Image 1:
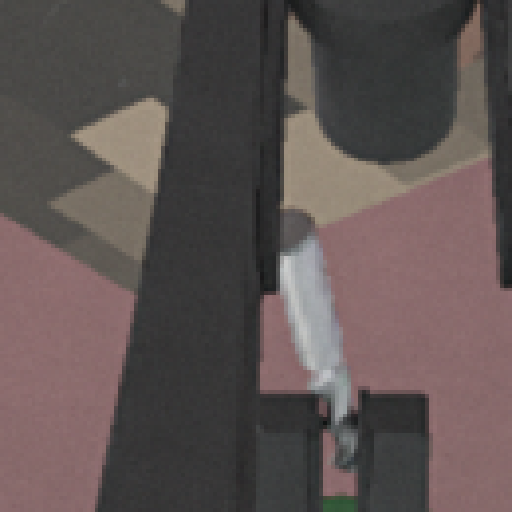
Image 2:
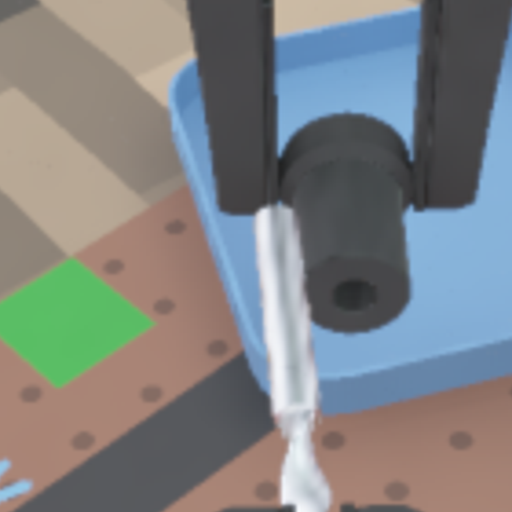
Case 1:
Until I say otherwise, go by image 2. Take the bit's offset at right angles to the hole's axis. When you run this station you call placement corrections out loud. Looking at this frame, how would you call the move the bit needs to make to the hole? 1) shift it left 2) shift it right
2
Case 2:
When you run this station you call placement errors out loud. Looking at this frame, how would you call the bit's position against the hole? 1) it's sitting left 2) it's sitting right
1
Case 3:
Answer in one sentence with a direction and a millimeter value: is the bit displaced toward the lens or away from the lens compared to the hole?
It is displaced 12.9 mm toward the lens.
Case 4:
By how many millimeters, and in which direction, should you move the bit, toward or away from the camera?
12.9 mm away from the camera
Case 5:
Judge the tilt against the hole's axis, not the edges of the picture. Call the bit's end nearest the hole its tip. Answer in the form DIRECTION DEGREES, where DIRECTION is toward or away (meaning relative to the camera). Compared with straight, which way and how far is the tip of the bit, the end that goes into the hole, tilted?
toward 5
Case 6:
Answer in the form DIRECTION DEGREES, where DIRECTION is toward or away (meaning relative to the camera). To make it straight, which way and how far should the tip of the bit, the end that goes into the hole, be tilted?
away 5
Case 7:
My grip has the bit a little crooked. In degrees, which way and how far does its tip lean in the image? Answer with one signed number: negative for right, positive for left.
3°
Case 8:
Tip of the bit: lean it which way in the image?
Right
